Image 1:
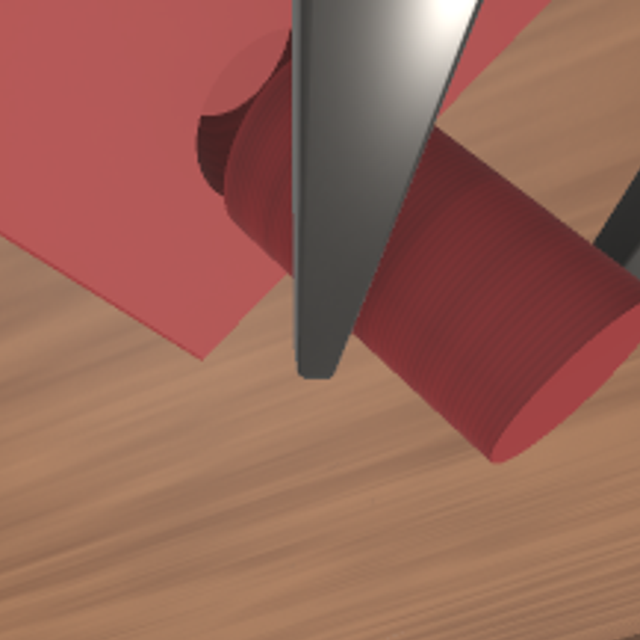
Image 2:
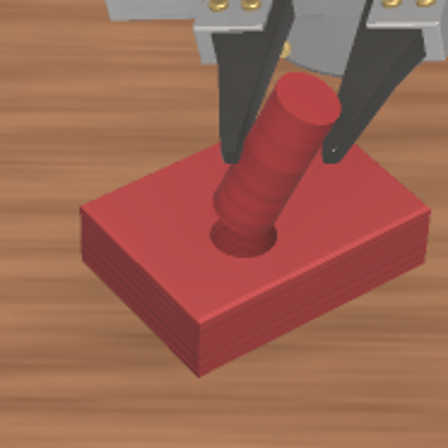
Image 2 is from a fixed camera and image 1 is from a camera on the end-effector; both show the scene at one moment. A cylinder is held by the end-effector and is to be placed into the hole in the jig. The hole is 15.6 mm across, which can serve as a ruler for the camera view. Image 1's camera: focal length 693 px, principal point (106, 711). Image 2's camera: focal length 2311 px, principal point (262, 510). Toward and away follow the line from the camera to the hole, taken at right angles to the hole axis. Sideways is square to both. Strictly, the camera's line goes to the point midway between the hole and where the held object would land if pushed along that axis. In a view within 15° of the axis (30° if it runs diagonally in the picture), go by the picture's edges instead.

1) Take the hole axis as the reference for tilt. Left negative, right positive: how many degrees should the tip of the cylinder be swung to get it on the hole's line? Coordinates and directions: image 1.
16°

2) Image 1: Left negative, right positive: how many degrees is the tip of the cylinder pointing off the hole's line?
-16°

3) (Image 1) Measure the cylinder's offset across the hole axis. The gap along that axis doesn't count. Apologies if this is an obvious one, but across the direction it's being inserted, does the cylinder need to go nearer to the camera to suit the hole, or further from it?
further

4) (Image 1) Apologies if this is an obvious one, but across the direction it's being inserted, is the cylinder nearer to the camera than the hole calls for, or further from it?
nearer

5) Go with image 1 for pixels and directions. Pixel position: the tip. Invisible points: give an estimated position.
(286, 146)

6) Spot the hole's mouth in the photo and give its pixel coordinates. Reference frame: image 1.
(268, 123)

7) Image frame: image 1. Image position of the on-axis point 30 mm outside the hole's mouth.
(370, 330)

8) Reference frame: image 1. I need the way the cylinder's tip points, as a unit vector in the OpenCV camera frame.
[-0.56, -0.78, 0.30]

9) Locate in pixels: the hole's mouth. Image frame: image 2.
(243, 234)

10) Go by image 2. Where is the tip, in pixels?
(243, 209)

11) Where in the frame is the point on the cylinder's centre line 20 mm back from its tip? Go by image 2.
(277, 151)

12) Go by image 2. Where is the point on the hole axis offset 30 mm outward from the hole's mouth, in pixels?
(247, 133)

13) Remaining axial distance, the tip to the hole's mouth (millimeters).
6.4 mm

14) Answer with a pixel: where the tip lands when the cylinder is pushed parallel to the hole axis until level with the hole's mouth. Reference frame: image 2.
(242, 230)

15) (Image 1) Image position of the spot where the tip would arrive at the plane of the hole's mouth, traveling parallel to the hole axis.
(266, 107)

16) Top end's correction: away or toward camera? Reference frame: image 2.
away
